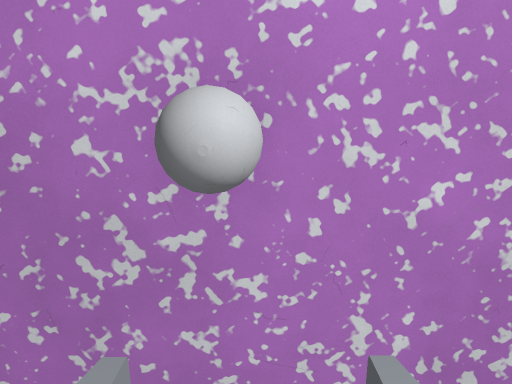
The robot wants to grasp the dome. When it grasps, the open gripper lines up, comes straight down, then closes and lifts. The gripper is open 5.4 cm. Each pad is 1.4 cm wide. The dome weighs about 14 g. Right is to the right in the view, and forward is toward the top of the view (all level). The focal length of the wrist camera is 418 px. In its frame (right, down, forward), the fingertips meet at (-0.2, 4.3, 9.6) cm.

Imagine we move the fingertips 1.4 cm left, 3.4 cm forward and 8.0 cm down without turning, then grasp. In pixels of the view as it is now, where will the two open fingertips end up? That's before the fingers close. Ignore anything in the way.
(145, 160) and (283, 159)

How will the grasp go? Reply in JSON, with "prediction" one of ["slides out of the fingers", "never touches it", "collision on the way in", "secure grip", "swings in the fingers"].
{"prediction": "slides out of the fingers"}

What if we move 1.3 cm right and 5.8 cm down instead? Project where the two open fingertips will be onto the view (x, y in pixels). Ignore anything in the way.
(211, 265) and (361, 265)

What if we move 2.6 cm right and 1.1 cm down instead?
(243, 350) and (456, 349)

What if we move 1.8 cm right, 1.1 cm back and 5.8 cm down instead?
(227, 292) and (373, 291)

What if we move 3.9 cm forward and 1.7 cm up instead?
(80, 255) and (410, 253)

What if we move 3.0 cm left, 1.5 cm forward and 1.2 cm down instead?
(19, 294) and (238, 293)

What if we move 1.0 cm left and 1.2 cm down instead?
(104, 346) and (314, 345)
